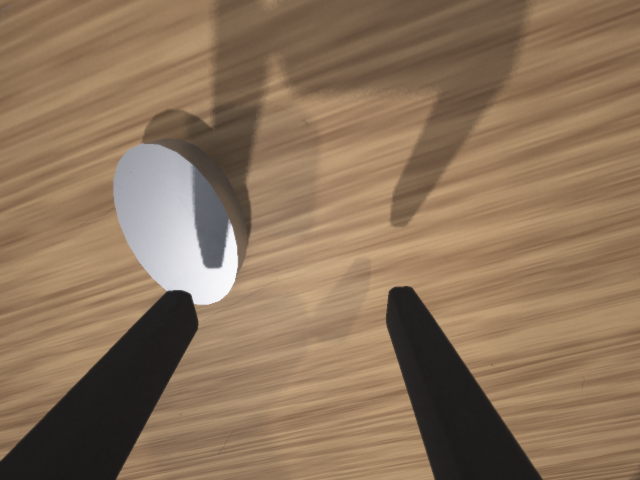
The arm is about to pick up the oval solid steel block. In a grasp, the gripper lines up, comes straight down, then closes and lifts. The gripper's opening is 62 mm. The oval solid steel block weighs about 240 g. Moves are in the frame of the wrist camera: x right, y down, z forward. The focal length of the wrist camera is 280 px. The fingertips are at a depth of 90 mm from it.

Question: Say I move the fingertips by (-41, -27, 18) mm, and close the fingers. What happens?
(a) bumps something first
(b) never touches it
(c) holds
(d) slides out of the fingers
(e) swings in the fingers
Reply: c

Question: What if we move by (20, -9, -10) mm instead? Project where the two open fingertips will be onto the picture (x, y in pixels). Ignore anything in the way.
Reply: (248, 286) and (465, 282)
